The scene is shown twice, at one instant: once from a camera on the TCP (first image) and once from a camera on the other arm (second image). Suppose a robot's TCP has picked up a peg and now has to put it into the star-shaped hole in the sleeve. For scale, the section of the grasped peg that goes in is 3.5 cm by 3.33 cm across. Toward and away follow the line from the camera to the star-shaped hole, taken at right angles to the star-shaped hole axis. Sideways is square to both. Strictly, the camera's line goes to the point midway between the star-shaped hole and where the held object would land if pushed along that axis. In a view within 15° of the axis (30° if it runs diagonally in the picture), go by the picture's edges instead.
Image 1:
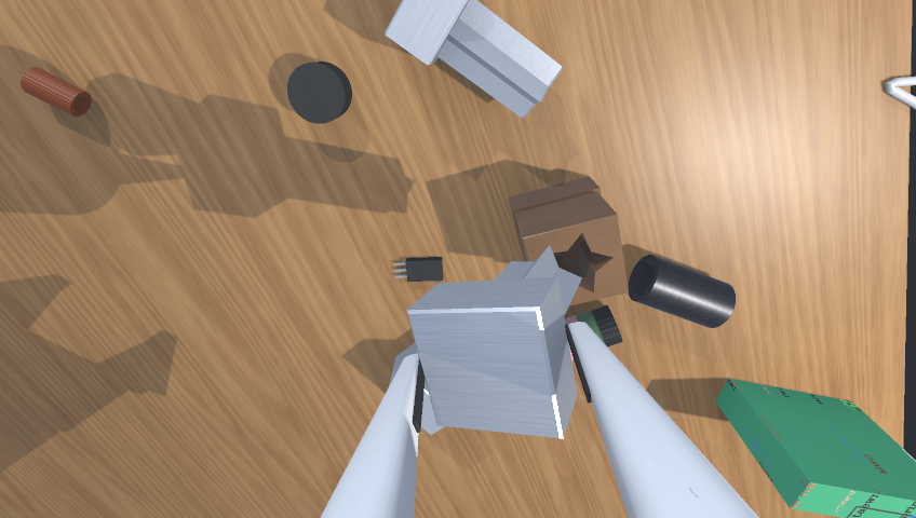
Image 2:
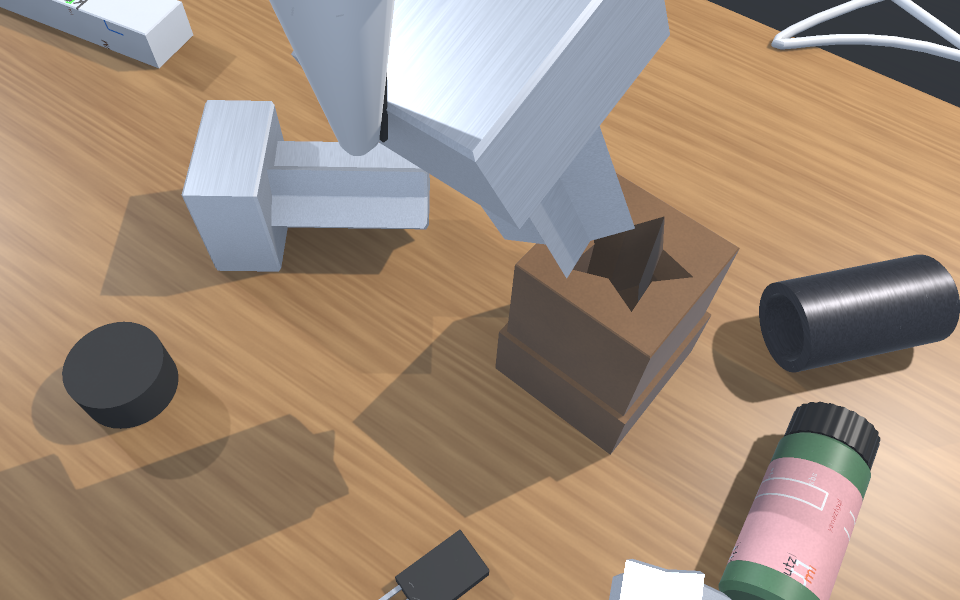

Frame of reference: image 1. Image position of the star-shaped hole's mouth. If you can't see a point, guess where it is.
(577, 266)
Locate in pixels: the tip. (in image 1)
(544, 279)
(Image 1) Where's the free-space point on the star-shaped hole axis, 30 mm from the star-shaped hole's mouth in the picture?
(590, 292)
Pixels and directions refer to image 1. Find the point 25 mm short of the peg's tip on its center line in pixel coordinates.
(530, 299)
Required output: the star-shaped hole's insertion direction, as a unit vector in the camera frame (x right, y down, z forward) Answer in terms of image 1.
[0.02, -0.42, 0.91]
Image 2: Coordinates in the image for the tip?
(569, 216)
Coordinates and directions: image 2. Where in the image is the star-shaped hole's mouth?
(629, 255)
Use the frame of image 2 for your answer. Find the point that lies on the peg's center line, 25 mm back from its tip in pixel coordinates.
(546, 170)
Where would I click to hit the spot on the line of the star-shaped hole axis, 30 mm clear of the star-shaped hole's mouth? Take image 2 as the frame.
(650, 191)
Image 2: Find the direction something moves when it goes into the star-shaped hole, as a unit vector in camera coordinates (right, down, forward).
[-0.03, 0.53, 0.85]
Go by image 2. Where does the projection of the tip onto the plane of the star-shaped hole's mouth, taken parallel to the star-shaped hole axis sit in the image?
(557, 274)
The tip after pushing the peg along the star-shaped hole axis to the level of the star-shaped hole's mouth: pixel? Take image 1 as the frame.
(536, 255)
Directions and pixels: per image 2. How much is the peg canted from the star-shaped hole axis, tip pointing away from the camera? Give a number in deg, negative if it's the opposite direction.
16
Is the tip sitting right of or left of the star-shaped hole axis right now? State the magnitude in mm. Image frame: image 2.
19.1 mm left
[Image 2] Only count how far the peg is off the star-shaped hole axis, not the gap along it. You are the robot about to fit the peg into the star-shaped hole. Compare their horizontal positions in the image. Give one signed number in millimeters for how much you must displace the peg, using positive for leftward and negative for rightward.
-19.1 mm
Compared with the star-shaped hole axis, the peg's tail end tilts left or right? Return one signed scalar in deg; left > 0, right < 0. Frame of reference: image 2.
17
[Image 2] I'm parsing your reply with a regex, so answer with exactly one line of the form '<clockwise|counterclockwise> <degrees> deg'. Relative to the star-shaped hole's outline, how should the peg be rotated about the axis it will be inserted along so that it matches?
counterclockwise 2 deg
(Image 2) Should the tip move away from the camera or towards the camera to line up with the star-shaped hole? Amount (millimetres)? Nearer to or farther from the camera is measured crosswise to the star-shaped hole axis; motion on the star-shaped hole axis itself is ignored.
13.4 mm away
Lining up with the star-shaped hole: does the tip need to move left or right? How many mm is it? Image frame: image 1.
17.7 mm right
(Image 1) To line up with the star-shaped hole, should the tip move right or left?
right
